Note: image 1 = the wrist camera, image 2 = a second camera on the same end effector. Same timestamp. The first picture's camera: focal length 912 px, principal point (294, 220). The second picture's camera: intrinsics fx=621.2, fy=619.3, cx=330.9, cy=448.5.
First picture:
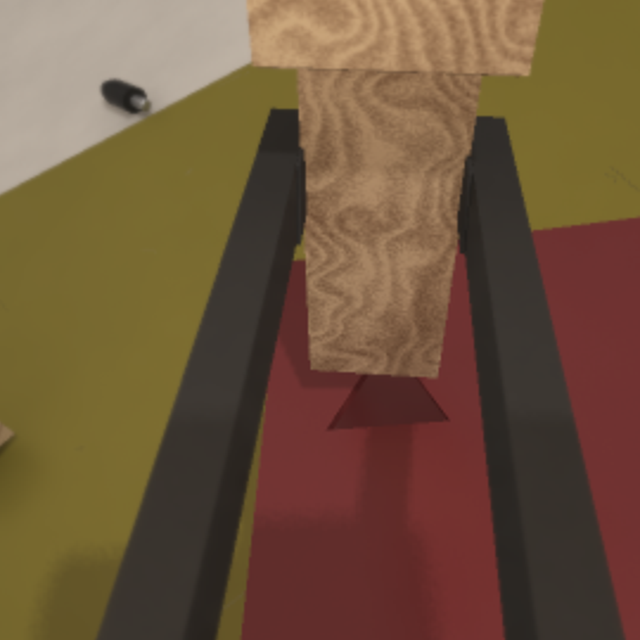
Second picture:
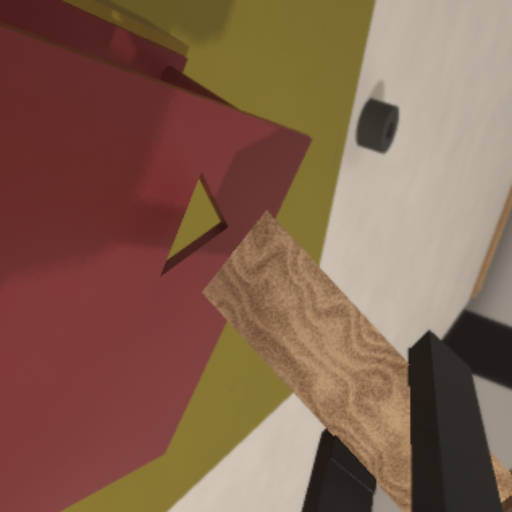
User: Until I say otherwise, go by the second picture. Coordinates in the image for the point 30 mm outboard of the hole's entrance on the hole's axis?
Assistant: (312, 304)

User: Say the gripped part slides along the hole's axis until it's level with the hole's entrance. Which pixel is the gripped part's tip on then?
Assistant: (207, 226)

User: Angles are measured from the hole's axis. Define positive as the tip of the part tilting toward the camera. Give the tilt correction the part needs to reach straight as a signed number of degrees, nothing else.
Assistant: -3

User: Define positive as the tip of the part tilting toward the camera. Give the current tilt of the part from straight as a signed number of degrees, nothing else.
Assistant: 3

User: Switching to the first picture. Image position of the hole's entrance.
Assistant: (387, 394)

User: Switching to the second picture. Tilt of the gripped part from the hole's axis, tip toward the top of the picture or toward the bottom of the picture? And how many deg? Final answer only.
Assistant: up, 13°

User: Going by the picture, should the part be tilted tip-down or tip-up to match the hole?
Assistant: tip-down

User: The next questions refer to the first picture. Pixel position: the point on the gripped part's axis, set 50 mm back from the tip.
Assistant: (385, 144)

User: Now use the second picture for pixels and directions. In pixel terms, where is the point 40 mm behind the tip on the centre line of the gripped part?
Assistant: (372, 388)

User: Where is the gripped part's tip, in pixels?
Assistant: (247, 252)

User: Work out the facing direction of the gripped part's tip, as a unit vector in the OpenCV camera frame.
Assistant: [-0.67, -0.74, 0.02]

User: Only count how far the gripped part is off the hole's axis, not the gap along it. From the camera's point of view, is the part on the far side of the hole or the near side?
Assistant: The far side

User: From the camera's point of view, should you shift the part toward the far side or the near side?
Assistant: The near side

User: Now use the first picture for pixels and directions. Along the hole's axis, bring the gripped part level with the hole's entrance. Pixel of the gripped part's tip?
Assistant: (386, 375)

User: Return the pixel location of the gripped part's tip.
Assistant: (375, 343)

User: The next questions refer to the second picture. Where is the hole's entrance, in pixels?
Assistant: (197, 226)

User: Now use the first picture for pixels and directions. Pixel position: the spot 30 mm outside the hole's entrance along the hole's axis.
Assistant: (351, 296)

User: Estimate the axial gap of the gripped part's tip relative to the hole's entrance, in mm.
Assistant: 11 mm
